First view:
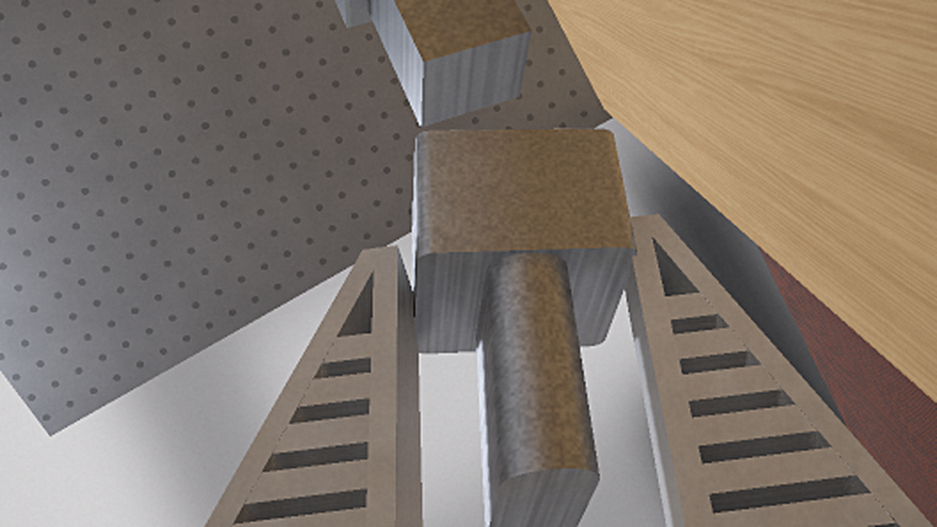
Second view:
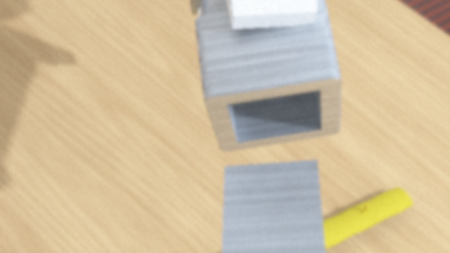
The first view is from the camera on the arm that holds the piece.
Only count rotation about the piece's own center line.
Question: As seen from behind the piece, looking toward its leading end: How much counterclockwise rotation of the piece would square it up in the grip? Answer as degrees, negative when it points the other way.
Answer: +10

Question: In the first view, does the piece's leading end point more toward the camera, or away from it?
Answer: away
